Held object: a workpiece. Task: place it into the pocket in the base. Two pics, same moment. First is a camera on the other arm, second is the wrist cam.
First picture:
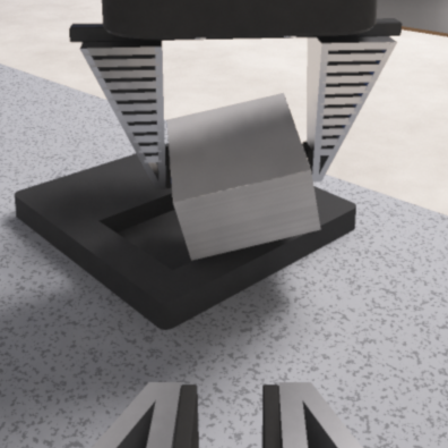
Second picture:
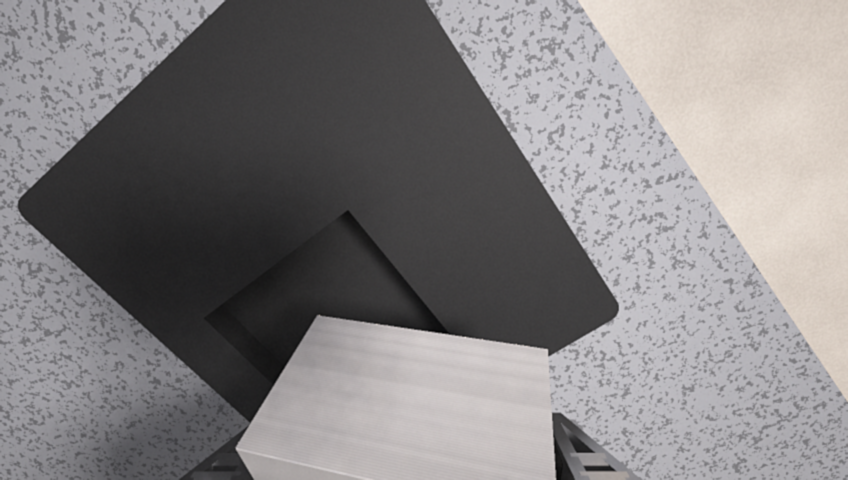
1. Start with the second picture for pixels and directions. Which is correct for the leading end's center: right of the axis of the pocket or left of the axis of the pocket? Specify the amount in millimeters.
29 mm right

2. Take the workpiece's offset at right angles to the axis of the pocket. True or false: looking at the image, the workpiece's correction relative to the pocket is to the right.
False

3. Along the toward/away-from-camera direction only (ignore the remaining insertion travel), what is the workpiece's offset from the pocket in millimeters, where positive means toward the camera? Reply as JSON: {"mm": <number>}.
{"mm": -5}

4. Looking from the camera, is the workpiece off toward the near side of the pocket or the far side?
Far side

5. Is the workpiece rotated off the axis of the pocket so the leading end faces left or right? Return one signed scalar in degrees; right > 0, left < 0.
9.4

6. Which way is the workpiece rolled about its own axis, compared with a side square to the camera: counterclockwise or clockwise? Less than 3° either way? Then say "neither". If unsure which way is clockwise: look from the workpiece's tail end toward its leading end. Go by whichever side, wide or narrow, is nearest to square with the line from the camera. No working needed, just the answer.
Counterclockwise

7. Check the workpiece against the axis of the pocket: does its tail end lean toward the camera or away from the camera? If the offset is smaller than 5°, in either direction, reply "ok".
Away

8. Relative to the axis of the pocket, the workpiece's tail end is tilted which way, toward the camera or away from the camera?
Away
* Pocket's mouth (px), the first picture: (183, 222)
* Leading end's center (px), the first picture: (246, 199)
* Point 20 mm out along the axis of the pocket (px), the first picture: (183, 181)
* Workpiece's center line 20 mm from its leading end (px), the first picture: (238, 165)
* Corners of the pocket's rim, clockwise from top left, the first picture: (98, 220), (192, 185), (269, 224), (172, 270)
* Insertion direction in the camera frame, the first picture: [-0.01, 0.96, 0.27]
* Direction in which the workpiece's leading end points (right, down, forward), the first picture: [0.17, 0.82, 0.54]
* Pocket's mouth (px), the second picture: (336, 335)
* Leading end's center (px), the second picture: (428, 399)
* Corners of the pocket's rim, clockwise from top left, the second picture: (203, 318), (348, 209), (465, 352), (327, 436)
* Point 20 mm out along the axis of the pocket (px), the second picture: (318, 380)
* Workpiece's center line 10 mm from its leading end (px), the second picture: (420, 436)
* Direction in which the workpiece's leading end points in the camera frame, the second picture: [0.21, -0.55, 0.80]
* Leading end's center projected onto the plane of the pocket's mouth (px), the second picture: (427, 364)
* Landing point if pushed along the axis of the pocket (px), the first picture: (246, 230)
